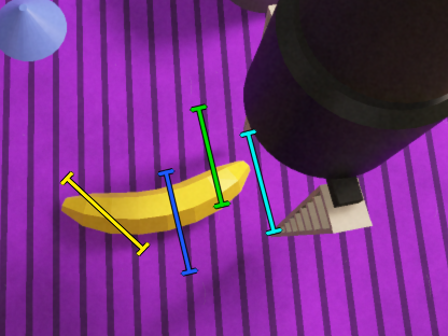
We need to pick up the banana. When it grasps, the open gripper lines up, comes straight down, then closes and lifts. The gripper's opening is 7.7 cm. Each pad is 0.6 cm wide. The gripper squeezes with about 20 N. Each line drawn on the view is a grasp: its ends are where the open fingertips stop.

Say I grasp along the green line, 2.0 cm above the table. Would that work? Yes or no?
No
